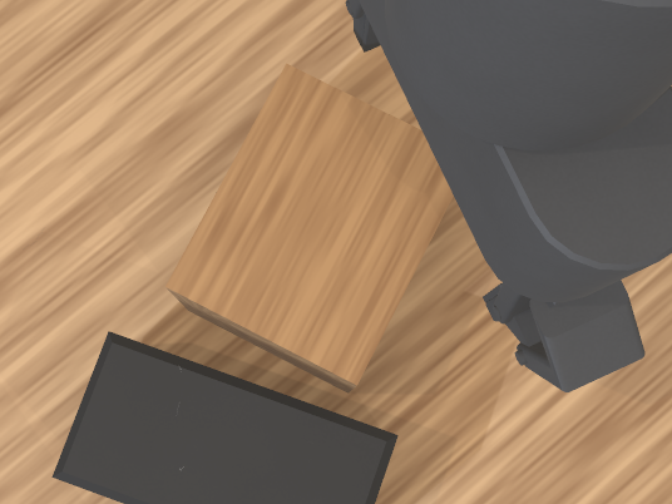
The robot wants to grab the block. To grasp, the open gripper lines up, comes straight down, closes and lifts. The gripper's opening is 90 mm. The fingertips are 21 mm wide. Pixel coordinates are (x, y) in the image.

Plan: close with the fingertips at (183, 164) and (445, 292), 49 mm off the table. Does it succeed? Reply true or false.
true
